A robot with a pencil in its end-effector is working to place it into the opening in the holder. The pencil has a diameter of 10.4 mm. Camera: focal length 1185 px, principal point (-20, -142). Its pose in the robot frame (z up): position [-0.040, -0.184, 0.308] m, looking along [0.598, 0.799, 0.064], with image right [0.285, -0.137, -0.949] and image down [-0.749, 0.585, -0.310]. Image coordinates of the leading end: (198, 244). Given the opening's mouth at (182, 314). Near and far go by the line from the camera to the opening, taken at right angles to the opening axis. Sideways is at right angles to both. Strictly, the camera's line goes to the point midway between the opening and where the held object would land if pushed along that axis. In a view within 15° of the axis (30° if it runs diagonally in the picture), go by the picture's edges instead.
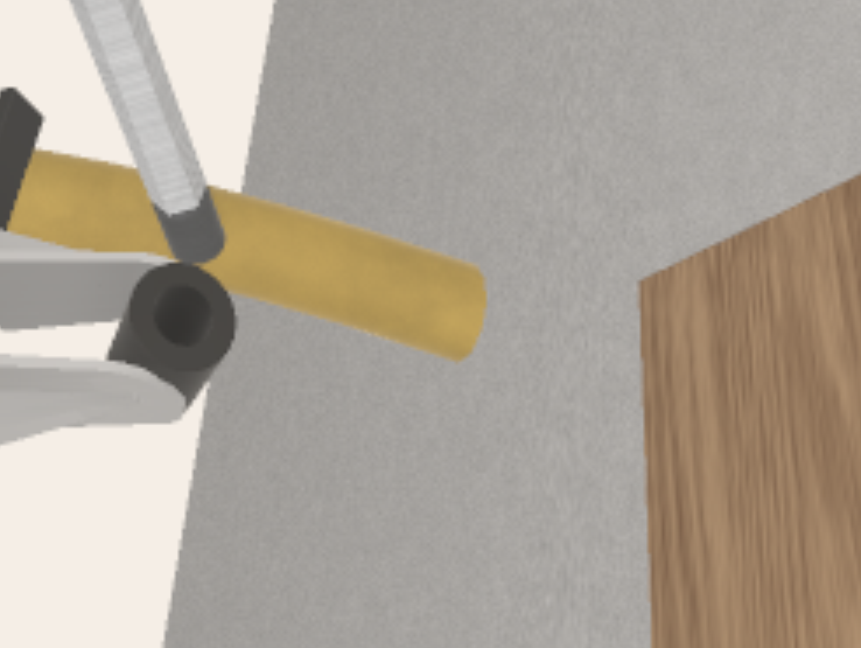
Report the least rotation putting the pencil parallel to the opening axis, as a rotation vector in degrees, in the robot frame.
[26, -1, -12]
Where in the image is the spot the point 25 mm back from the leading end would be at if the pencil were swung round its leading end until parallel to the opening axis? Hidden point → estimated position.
(225, 190)
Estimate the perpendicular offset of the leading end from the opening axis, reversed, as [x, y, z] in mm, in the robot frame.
[-8.6, -0.1, -0.9]
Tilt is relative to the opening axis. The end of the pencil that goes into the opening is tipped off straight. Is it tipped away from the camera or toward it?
toward
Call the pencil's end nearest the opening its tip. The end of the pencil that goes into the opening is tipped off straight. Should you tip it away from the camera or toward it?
away
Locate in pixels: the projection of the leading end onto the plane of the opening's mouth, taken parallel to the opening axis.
(186, 269)
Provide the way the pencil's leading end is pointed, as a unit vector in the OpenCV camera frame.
[0.34, 0.80, 0.50]
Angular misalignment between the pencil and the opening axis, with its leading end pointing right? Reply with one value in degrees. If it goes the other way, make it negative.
28
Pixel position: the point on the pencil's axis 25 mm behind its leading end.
(163, 152)
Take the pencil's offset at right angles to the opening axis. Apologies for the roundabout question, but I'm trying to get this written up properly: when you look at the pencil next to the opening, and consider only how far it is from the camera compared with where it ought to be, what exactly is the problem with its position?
It's too far from the camera
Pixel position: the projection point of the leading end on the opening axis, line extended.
(195, 291)
